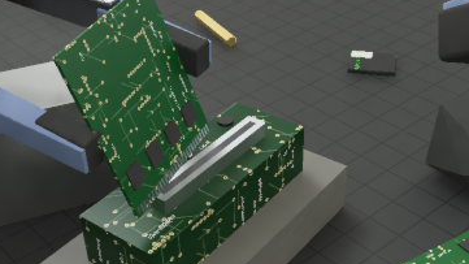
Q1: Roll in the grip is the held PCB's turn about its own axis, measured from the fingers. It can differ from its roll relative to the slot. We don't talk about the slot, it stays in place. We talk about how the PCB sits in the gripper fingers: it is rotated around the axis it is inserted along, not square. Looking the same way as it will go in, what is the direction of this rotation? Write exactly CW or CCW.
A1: CCW
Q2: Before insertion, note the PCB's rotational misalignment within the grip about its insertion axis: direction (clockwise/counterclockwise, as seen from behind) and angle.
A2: Counterclockwise, 9°
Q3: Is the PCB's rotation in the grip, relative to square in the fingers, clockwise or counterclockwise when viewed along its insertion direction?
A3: Counterclockwise
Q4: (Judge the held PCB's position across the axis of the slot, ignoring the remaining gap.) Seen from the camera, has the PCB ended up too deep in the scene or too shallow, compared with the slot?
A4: Too shallow
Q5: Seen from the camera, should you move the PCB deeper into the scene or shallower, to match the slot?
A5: Deeper
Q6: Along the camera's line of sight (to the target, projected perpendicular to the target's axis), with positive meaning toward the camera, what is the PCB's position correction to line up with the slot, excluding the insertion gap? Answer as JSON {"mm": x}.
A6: {"mm": -12.1}
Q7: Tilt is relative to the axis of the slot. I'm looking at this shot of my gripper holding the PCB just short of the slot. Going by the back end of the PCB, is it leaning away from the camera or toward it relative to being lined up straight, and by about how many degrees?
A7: Away from the camera, 7°
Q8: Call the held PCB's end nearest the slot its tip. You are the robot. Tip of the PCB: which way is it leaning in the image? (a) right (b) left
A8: a
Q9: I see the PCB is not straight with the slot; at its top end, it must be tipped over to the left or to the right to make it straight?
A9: It must be tipped to the right.
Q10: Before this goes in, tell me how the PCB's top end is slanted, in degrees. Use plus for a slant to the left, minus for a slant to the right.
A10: +18°
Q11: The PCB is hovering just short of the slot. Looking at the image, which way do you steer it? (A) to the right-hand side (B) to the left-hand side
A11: A
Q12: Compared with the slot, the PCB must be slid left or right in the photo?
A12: Right
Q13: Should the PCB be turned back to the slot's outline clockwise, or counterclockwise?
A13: clockwise
